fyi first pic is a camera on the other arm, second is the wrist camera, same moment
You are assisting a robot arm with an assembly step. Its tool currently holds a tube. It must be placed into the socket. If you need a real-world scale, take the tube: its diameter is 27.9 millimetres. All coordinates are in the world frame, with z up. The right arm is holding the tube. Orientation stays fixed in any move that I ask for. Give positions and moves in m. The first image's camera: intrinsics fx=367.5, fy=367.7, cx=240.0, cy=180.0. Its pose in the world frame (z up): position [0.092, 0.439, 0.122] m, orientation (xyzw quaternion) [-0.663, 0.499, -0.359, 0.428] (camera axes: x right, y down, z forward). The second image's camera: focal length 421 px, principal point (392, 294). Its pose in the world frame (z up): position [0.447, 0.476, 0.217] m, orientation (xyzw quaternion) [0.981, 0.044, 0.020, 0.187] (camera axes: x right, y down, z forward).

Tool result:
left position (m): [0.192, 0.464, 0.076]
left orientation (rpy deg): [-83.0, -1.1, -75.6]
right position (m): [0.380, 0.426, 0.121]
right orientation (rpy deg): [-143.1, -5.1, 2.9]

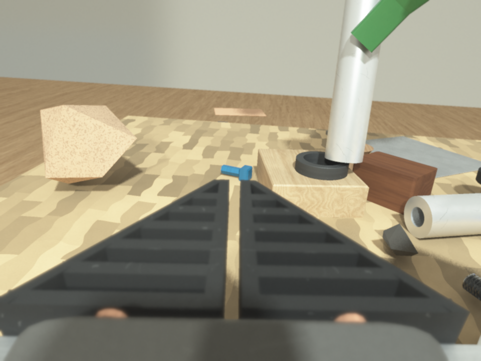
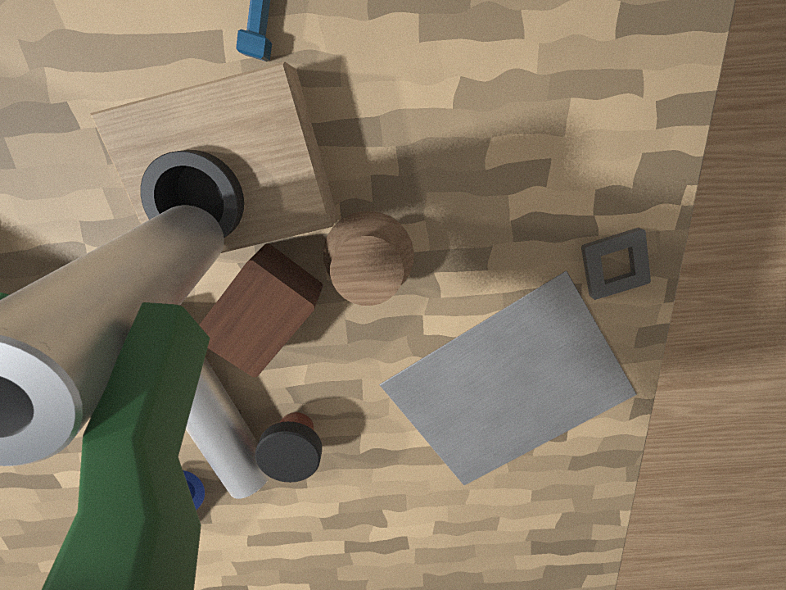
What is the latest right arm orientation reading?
[-143.1, -5.1, 2.9]
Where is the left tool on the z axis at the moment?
0.076
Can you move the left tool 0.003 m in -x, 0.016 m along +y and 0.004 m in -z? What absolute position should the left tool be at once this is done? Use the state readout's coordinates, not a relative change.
[0.189, 0.480, 0.072]
